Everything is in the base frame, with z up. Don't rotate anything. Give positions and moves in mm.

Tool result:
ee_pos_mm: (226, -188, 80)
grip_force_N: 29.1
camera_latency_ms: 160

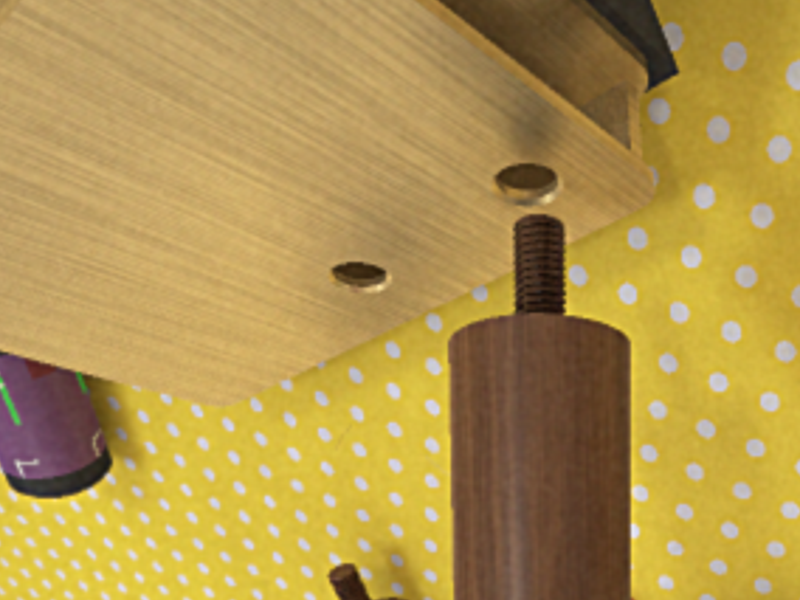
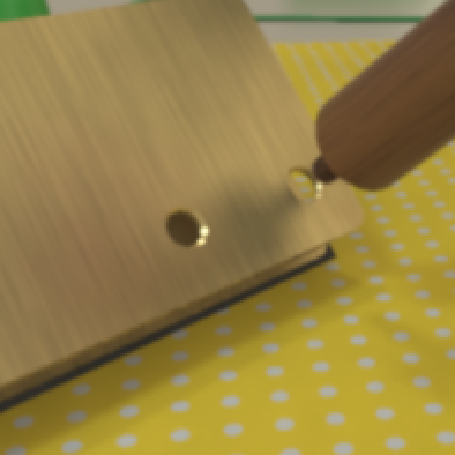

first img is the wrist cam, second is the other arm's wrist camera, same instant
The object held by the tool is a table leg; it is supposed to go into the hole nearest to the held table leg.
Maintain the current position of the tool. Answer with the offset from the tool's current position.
(0, 0, 0)
